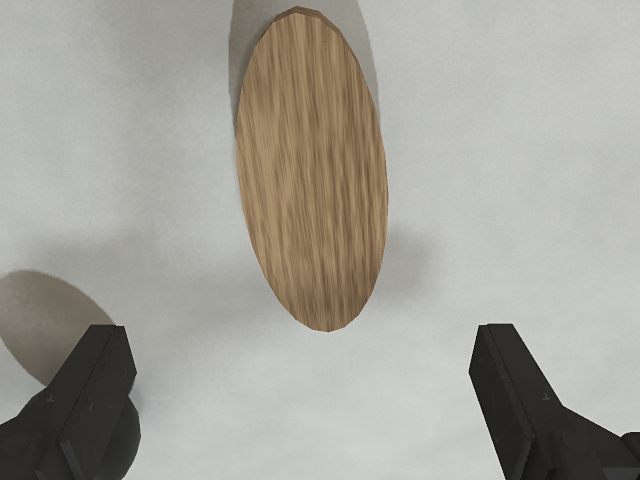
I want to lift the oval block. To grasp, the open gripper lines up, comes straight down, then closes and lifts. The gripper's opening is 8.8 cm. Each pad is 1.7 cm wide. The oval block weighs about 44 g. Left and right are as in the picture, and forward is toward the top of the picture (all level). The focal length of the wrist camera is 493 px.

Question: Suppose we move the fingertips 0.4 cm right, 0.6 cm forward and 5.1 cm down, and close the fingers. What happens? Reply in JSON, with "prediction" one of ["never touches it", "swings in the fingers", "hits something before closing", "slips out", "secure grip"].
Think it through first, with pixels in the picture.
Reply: Open fingertips: [187, 229] and [446, 229]
Their height above the table: 2.0 cm
Way in: clear.
Between the pads: nothing. They close 0.4 cm short of it.
Answer: {"prediction": "never touches it"}

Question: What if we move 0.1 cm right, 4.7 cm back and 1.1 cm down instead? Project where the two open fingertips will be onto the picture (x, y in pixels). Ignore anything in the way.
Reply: [175, 429] and [443, 428]

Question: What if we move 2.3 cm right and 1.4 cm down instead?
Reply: [228, 312] and [539, 312]

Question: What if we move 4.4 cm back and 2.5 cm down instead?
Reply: [179, 391] and [433, 391]

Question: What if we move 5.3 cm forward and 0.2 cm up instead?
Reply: [73, 161] and [519, 160]
